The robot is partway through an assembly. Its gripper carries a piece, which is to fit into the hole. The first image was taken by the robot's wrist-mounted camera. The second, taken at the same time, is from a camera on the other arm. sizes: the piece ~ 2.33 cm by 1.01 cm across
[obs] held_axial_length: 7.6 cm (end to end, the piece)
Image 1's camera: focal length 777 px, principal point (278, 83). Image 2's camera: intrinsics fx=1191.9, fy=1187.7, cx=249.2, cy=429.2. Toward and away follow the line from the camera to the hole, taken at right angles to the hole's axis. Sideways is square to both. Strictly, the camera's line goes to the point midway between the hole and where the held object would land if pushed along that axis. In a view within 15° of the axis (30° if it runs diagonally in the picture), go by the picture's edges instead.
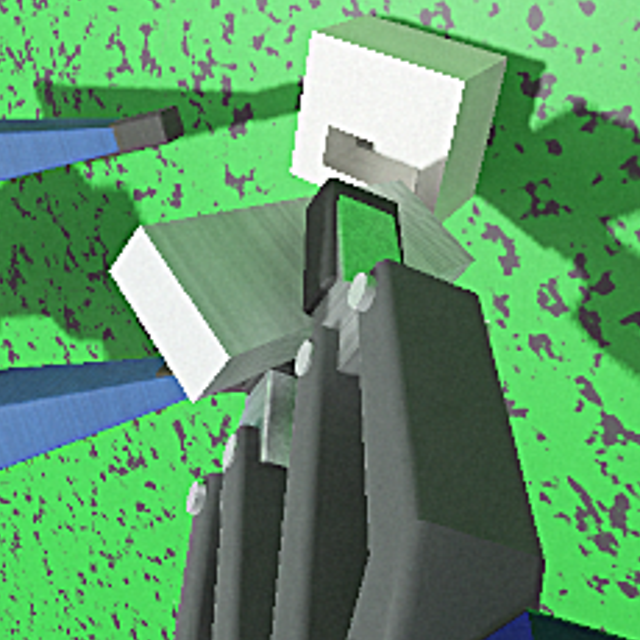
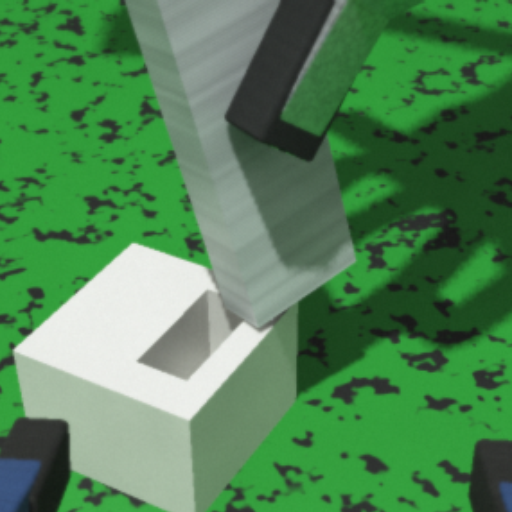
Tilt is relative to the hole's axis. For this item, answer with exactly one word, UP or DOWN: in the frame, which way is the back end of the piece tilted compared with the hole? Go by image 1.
UP
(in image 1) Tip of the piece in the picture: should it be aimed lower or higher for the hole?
higher
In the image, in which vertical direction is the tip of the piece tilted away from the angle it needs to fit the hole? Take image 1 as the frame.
Down
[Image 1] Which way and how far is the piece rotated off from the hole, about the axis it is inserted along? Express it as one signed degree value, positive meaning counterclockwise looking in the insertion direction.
-22°
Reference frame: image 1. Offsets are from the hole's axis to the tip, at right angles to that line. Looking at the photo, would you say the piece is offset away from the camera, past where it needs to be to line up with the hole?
No
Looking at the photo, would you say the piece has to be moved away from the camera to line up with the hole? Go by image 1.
Yes
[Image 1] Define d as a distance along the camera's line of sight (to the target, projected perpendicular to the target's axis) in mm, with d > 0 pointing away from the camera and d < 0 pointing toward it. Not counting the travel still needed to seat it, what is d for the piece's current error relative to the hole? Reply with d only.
-2.6
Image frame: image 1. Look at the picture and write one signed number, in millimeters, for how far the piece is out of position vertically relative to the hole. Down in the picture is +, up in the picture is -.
+19.6 mm
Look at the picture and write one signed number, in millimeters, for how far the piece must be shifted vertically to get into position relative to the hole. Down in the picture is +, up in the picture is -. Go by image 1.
-19.6 mm
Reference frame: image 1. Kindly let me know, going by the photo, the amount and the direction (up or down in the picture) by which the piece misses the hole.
Down, 19.6 mm
